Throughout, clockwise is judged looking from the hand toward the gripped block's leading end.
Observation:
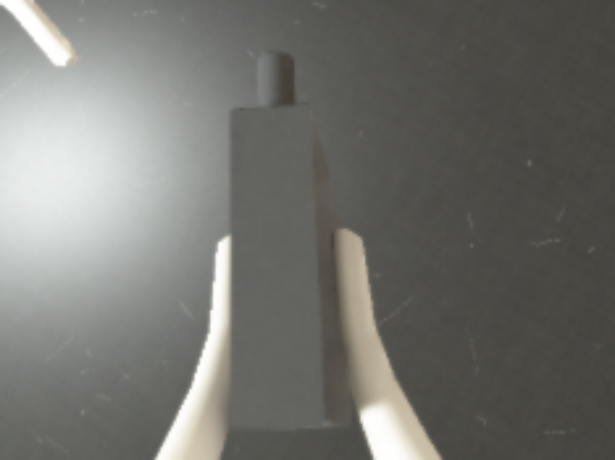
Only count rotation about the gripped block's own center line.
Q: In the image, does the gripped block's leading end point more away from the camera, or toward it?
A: Away
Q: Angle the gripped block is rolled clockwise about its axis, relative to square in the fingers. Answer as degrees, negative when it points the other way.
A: -7
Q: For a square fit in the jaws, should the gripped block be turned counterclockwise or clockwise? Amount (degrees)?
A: Clockwise, 7°
